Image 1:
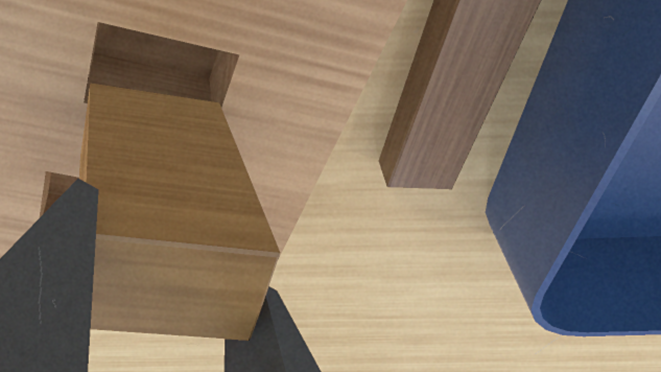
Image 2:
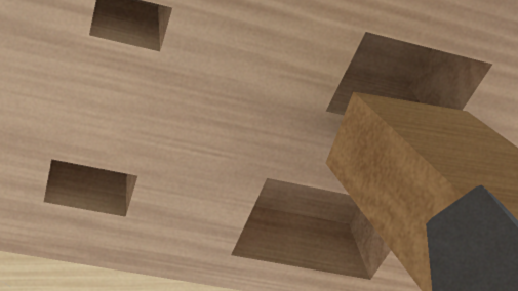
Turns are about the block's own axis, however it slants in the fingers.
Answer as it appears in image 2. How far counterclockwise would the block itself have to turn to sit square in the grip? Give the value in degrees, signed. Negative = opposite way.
-26
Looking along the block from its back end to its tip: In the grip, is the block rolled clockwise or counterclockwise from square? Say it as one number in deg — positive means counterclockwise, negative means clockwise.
26
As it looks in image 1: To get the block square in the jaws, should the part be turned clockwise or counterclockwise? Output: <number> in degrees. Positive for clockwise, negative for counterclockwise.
26
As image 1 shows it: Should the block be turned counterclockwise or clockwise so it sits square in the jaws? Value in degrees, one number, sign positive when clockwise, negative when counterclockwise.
26
